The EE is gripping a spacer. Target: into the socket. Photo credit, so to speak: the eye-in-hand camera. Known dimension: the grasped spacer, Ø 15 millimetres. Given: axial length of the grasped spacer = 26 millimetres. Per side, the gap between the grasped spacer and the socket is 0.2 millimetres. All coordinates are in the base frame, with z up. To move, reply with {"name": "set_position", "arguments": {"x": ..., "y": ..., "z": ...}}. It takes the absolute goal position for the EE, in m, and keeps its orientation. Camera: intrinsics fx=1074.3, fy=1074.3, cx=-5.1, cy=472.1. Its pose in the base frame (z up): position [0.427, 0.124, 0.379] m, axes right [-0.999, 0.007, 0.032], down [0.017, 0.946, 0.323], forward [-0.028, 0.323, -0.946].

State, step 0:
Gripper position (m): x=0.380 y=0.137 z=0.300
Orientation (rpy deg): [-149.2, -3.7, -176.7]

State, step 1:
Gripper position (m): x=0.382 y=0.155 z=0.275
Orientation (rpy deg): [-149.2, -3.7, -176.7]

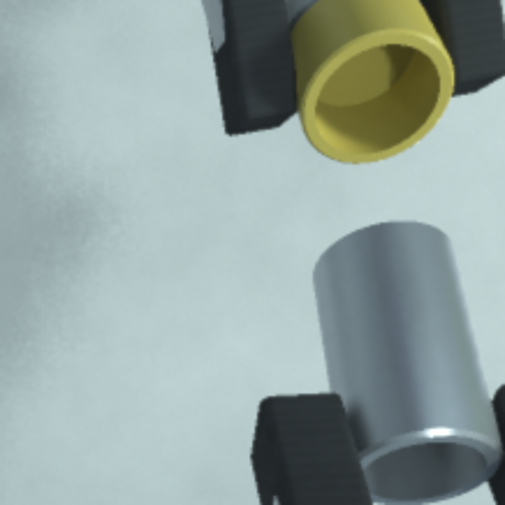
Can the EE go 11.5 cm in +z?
{"name": "set_position", "arguments": {"x": 0.382, "y": 0.155, "z": 0.390}}
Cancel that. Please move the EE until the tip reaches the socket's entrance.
{"name": "set_position", "arguments": {"x": 0.375, "y": 0.138, "z": 0.250}}
